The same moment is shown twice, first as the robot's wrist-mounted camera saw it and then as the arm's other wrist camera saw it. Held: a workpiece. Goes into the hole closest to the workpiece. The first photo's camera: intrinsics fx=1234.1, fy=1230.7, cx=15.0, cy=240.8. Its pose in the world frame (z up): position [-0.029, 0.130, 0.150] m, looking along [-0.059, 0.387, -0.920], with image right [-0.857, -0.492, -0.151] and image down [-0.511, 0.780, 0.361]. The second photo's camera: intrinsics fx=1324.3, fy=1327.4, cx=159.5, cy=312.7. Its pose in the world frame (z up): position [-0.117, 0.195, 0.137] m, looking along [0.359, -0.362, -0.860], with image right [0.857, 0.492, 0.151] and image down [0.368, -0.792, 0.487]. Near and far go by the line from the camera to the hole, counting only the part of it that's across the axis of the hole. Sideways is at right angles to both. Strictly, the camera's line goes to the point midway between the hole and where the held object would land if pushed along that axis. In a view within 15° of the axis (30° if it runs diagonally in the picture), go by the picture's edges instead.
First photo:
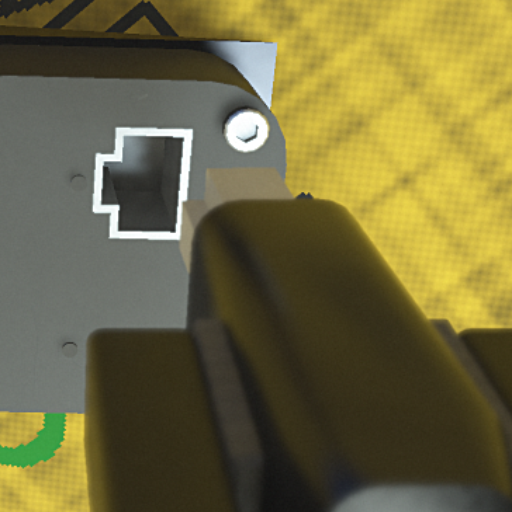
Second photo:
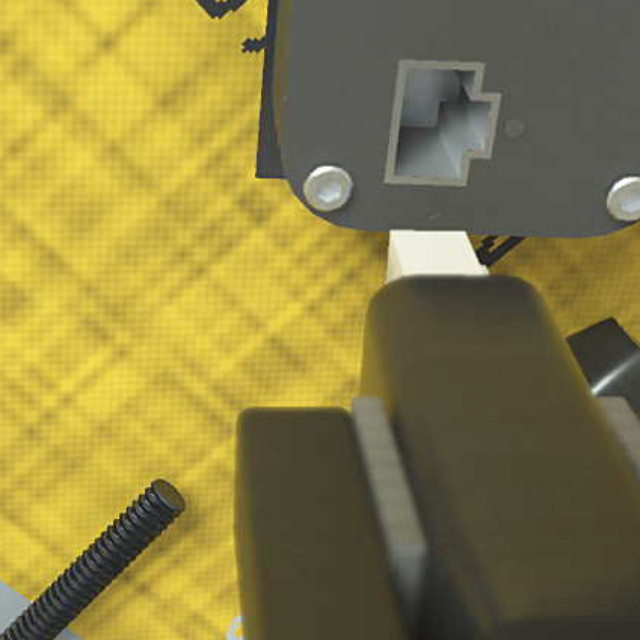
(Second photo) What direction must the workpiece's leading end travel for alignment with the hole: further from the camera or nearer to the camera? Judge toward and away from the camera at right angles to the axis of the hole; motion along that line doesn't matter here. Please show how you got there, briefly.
The second photo: tip at (421, 288), hole at (433, 124)
The first photo: tip at (235, 222), hole at (150, 184)
Let g be the gap along the axis, d the offset away from the second photo's camera, and s the offset to the right in the second photo
s ≈ -6.8 mm
In the second photo it looks 13.1 mm out along the axis: 0.4 g + 0.92 d + 0.05 s = 13.1
In the first photo it looks 6.3 mm out along the axis: 0.35 g - 0.94 d + 0.07 s = 6.3
Solving: g = 27.0 mm, d = 2.9 mm
Answer: nearer
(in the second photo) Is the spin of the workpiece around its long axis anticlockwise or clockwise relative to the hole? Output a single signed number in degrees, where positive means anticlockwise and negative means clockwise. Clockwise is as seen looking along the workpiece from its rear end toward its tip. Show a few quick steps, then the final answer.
Across its tip, its midline runs from (372, 288) to (469, 289)
Matched to the hole, that would run from (373, 286) to (469, 290)
So it's rolled about 2° anticlockwise
Answer: 2
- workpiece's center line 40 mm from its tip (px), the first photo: (348, 451)
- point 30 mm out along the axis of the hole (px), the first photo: (185, 284)
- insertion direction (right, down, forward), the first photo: [-0.01, -0.37, 0.93]
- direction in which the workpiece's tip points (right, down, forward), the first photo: [-0.03, -0.41, 0.91]
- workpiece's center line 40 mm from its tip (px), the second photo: (512, 560)
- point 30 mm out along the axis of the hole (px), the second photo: (490, 249)
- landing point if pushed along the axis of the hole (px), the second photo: (381, 171)
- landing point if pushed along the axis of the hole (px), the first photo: (194, 141)
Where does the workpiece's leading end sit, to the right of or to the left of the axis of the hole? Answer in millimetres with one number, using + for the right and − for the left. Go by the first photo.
6.8
